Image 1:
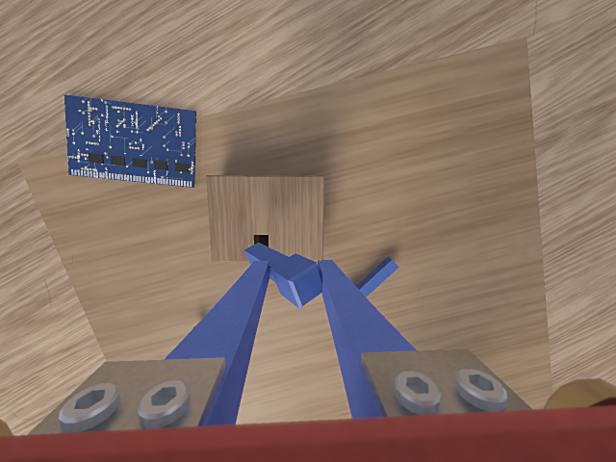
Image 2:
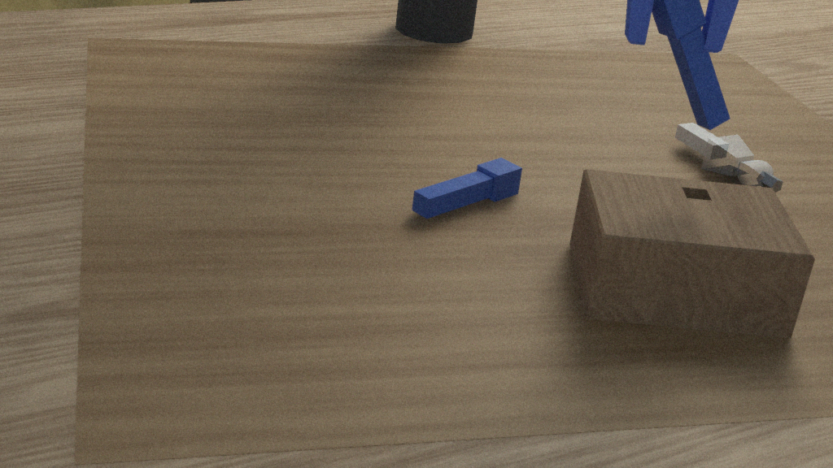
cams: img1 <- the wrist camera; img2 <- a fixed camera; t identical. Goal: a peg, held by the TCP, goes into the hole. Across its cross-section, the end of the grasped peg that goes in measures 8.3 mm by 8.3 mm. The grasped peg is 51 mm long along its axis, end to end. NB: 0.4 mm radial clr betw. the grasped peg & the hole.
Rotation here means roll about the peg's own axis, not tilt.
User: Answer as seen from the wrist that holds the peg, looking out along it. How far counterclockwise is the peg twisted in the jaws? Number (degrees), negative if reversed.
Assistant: 21
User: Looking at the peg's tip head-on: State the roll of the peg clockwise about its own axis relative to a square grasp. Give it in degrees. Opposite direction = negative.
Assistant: 21
